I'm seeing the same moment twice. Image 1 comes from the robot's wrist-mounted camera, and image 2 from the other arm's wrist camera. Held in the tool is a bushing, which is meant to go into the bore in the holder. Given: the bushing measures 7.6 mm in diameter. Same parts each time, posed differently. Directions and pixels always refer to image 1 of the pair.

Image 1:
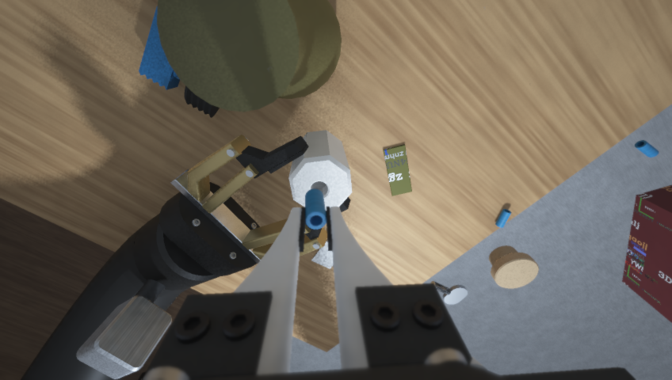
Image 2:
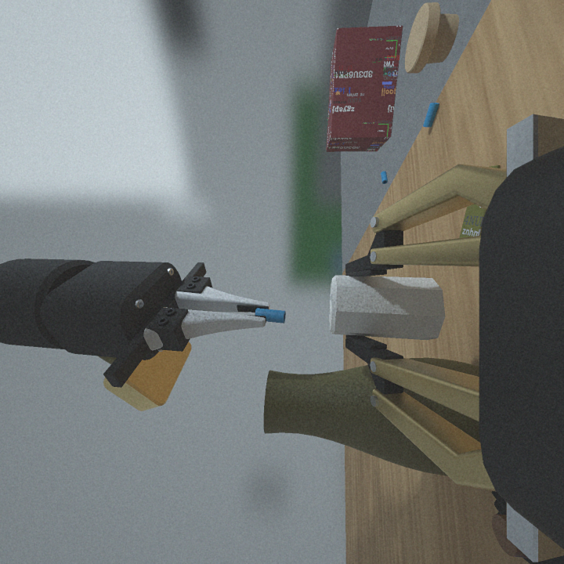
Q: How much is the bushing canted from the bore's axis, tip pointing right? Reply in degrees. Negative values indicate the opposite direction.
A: -3
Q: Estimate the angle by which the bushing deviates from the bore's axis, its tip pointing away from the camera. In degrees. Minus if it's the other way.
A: 0
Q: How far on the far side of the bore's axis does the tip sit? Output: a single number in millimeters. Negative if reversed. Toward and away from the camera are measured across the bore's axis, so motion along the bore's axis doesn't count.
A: -10.4
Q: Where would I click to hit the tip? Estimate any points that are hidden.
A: (314, 196)
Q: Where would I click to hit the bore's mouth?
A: (319, 190)
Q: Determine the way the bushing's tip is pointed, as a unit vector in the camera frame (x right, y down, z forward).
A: [-0.11, -0.45, 0.89]

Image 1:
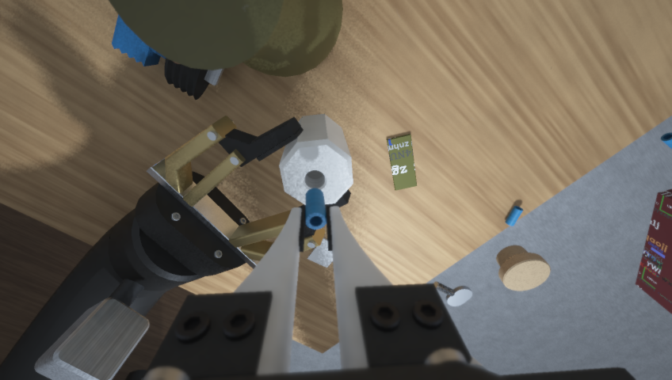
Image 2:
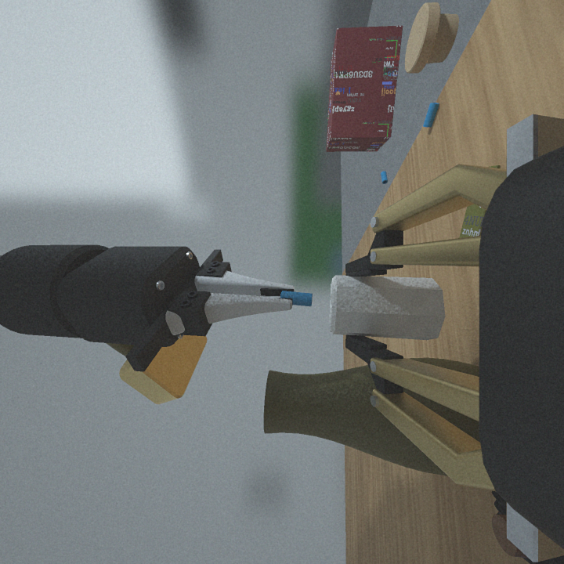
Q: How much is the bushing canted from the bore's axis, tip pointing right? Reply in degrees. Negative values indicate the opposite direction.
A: -2
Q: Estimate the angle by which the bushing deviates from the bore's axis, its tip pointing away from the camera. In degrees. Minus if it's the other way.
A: -1
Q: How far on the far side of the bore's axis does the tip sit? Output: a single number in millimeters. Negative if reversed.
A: 2.0
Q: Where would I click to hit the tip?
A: (314, 196)
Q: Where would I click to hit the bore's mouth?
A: (314, 180)
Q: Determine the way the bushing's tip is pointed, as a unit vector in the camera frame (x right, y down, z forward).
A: [-0.10, -0.48, 0.87]

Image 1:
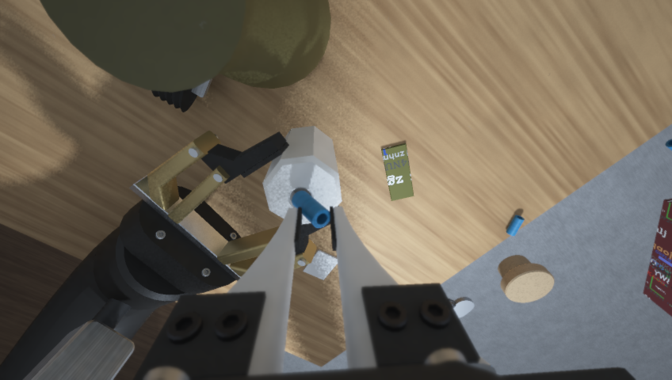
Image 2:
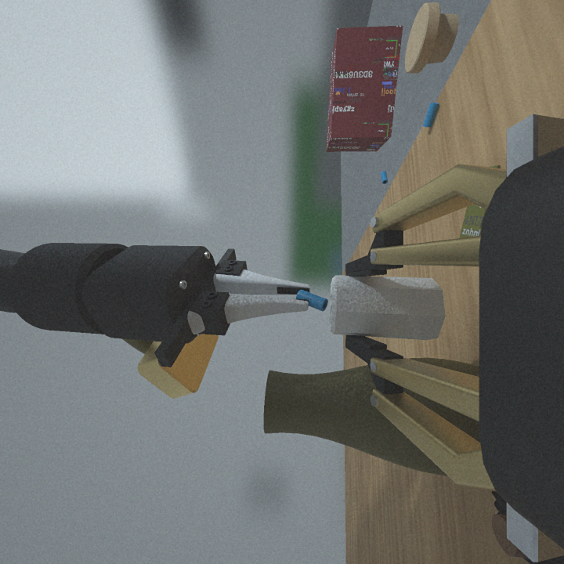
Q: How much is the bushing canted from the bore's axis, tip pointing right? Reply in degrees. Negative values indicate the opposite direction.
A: -29
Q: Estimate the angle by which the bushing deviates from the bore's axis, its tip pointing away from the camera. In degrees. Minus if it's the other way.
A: 5
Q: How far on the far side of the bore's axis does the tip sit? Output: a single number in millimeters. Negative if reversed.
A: -1.6
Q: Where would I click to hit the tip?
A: (300, 199)
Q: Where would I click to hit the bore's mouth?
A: (300, 198)
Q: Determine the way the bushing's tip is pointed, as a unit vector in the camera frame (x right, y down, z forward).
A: [-0.54, -0.37, 0.76]
